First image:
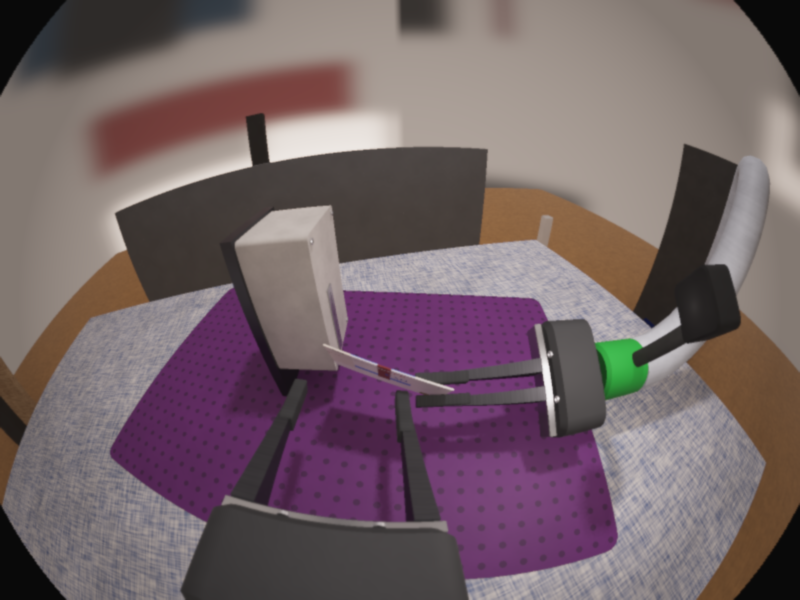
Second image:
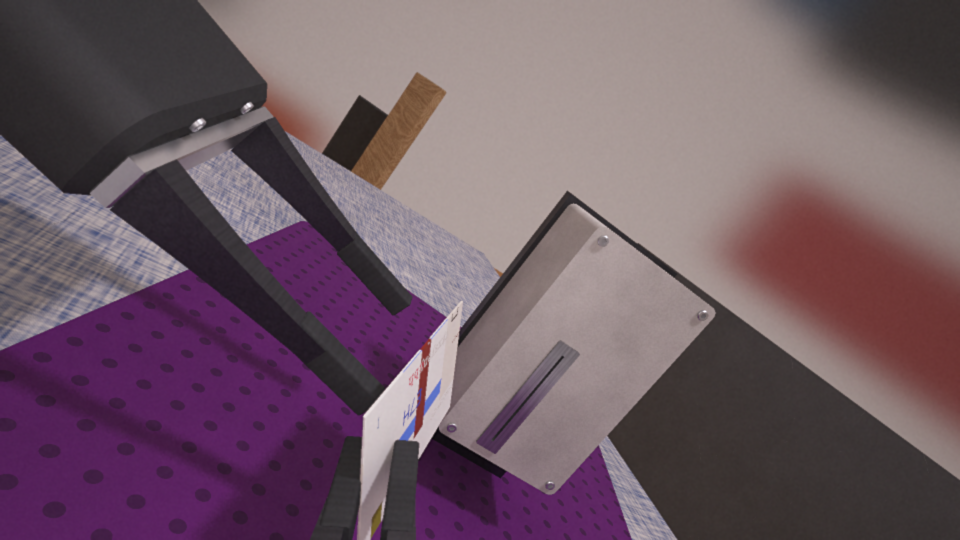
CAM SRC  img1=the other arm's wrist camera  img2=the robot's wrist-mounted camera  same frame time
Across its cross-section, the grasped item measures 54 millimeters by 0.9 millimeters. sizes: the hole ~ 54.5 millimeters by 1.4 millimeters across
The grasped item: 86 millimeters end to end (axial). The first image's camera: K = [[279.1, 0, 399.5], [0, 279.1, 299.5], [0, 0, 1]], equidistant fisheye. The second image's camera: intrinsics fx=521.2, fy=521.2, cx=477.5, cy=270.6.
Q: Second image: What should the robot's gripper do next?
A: Tilt the grasped item's tail end 19.9 deg right, pivoting on its tip. Twist it 28.7 deg clockwise, as seen from its tail end. Shift the grasped item 28.8 mm right and 30.1 mm away from the camera. Then slide it straight in.
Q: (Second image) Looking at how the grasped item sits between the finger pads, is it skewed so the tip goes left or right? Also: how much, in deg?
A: Right, 19.5 deg
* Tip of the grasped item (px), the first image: (330, 355)
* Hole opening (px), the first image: (335, 319)
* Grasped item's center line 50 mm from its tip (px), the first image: (396, 379)
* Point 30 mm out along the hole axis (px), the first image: (371, 319)
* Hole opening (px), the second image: (526, 399)
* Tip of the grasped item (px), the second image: (455, 356)
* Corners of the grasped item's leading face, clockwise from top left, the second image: (460, 303), (462, 304), (450, 404), (448, 403)
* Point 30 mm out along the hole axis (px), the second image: (537, 438)
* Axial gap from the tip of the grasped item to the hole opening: 3.4 mm
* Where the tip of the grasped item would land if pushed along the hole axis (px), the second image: (455, 352)
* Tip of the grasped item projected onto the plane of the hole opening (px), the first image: (326, 354)
